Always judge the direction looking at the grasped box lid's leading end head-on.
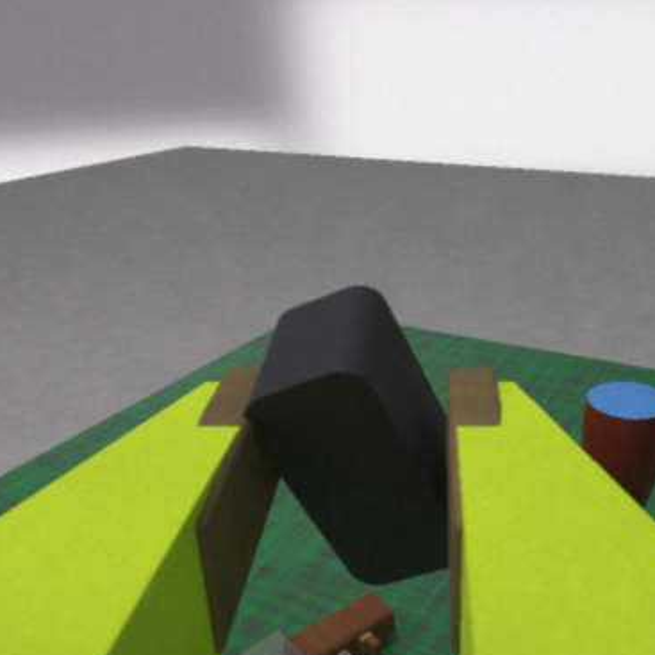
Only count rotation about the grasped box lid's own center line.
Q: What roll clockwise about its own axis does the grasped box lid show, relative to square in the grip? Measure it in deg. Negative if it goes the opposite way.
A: 23.1
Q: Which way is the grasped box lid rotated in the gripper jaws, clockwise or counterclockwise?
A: clockwise
